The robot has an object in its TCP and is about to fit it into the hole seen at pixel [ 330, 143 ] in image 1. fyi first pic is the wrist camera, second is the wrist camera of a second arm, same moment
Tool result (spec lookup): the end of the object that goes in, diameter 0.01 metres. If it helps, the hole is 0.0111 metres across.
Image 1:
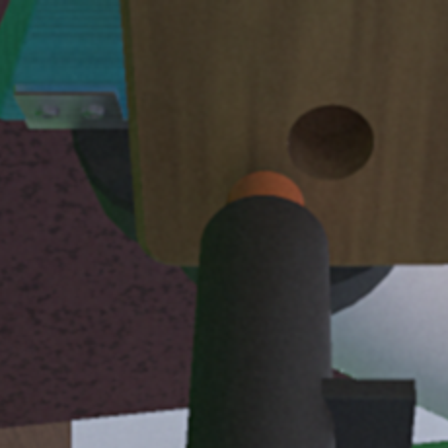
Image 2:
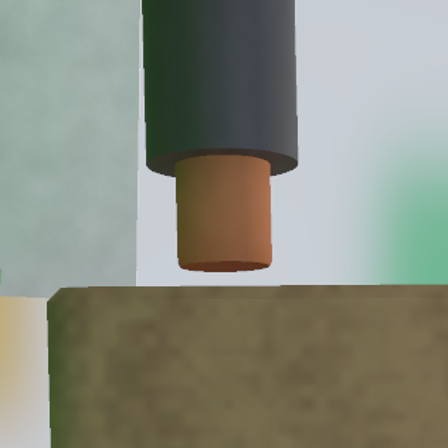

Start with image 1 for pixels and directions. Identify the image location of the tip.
(265, 204)

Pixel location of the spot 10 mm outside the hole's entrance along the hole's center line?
(333, 190)

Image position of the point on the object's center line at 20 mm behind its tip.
(263, 295)

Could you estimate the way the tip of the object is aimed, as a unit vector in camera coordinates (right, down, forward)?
[0.02, -0.72, 0.70]

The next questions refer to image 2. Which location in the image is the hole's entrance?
(302, 292)

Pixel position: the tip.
(225, 266)

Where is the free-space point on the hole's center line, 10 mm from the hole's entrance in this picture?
(301, 202)

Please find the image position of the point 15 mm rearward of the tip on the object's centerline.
(221, 124)

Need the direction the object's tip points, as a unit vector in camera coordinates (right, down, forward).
[0.02, 1.00, 0.02]

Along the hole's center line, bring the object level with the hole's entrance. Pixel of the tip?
(225, 290)

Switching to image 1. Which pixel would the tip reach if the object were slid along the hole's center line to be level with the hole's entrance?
(264, 192)

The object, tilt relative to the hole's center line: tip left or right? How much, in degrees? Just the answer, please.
1° right

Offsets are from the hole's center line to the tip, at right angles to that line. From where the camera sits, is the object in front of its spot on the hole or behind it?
behind

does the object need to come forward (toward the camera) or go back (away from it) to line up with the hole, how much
forward, 7.0 mm

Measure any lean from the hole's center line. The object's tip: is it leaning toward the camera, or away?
away

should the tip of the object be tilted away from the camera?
no
